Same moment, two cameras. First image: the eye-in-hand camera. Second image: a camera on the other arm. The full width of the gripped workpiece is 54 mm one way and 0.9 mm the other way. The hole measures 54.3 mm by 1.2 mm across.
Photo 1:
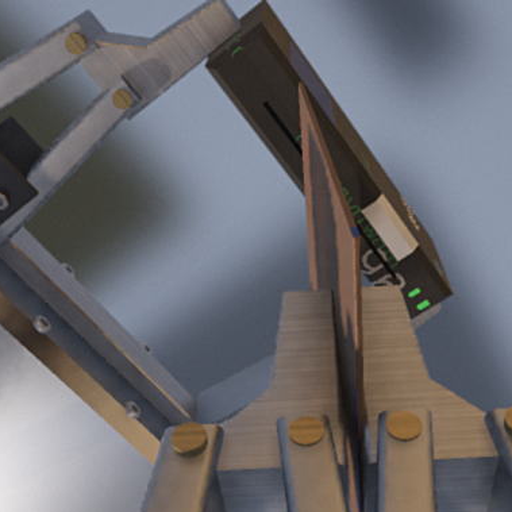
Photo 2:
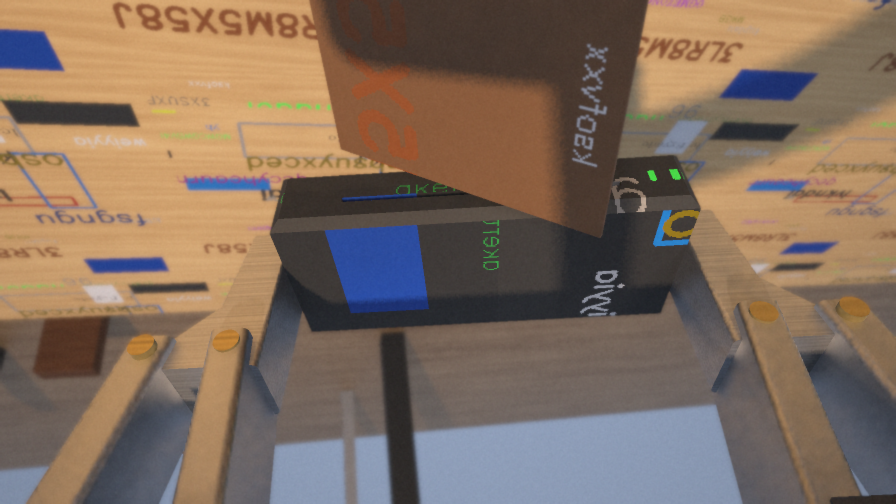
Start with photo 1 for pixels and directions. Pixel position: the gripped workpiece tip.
[307, 202]
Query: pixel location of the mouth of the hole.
[334, 196]
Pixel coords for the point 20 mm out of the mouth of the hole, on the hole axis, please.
[338, 229]
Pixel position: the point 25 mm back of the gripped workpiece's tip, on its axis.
[317, 245]
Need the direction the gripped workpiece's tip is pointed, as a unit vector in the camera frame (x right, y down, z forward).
[-0.07, -0.50, 0.86]
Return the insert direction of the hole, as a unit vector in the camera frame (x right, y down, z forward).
[-0.01, -0.53, 0.85]
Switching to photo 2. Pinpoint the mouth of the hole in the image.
[480, 191]
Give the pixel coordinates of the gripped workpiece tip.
[458, 188]
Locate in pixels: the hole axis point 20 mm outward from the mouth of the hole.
[478, 103]
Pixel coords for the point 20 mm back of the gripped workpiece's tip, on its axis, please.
[454, 87]
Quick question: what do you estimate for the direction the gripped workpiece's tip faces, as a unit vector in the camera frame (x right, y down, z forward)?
[0.04, 0.71, 0.70]
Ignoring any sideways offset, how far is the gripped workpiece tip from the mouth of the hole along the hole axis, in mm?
6 mm
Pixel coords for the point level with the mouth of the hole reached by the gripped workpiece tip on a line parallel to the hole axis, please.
[459, 210]
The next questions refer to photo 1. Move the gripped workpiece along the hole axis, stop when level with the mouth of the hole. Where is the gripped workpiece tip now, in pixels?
[306, 194]
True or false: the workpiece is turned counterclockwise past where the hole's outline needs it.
False
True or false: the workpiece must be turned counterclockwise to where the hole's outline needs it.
True
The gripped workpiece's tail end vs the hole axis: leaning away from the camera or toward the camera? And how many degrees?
1 degree toward
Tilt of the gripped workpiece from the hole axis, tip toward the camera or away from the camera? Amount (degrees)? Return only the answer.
1 degree away
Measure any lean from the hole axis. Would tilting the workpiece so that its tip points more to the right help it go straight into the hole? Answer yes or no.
yes
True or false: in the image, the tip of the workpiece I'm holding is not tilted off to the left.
False
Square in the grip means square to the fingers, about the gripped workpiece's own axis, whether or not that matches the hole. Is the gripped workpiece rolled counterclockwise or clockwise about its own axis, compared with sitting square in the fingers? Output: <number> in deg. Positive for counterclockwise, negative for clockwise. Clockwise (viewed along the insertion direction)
0
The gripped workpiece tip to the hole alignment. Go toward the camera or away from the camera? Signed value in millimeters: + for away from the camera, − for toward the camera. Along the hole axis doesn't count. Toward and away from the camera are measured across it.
1
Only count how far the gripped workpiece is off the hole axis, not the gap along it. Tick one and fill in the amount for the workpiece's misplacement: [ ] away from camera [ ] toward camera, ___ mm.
Toward camera, 1 mm
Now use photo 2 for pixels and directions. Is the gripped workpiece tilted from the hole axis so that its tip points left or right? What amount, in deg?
1 degree left
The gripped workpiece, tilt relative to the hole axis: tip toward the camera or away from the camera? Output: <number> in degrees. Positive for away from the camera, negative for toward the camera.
-4
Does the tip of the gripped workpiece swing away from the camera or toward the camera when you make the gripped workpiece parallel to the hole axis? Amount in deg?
4 degrees away
